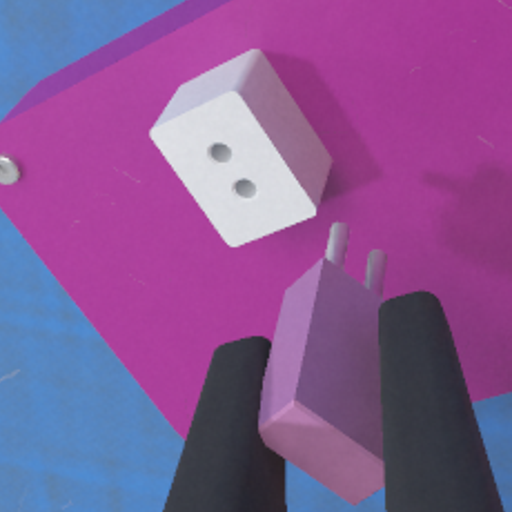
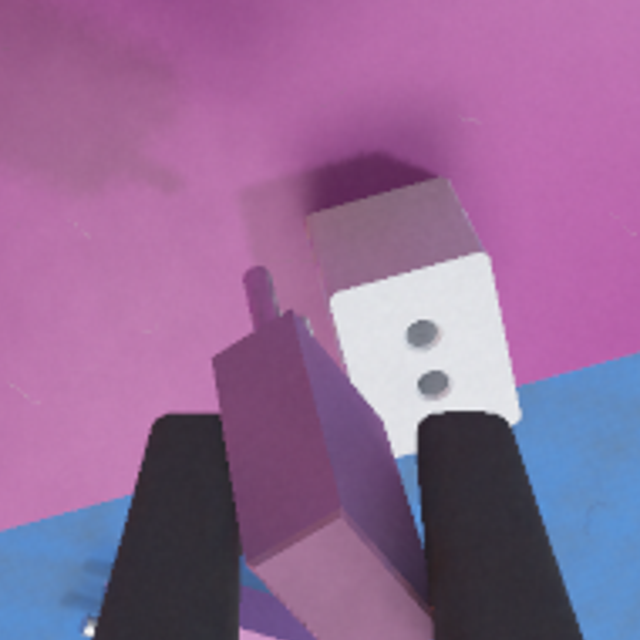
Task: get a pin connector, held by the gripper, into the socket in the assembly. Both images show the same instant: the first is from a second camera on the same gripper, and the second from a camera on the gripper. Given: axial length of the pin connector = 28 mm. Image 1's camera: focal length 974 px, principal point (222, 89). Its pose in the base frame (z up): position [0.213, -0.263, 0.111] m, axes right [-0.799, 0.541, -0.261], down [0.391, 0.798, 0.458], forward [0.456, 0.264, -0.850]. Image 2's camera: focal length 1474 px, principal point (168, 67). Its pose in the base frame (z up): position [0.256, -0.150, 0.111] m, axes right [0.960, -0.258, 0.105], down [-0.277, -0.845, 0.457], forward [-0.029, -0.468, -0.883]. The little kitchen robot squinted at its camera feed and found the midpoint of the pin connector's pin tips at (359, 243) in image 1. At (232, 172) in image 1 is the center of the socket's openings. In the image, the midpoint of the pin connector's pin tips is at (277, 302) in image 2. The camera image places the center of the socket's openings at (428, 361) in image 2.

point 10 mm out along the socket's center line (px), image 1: (208, 224)
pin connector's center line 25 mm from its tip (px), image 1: (329, 426)
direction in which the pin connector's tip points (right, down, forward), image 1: [0.22, -0.49, 0.85]
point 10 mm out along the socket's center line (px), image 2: (465, 451)
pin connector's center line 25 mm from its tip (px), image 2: (339, 558)
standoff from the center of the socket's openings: 3.3 mm
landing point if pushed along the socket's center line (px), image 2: (269, 274)
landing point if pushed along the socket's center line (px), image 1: (363, 225)
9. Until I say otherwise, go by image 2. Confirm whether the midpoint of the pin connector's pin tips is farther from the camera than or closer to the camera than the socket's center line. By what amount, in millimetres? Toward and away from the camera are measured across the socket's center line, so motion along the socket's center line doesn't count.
closer, 12.5 mm
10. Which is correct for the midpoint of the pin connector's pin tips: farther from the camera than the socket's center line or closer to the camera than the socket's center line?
closer
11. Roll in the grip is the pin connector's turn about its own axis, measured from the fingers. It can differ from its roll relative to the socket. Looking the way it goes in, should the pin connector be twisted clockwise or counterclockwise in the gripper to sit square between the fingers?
It should be twisted clockwise in the gripper.
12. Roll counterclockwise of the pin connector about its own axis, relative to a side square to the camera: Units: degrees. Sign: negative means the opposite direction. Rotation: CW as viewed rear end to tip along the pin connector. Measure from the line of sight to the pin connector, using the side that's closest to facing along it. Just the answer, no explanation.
22
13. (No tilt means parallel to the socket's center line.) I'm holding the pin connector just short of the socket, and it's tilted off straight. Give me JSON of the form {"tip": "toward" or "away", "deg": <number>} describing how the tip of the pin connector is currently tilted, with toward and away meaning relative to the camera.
{"tip": "away", "deg": 3}
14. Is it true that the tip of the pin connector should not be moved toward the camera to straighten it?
No
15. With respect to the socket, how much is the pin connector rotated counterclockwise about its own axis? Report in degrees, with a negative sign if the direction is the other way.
20
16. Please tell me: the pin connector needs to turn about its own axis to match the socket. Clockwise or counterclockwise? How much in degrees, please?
clockwise, 20 degrees
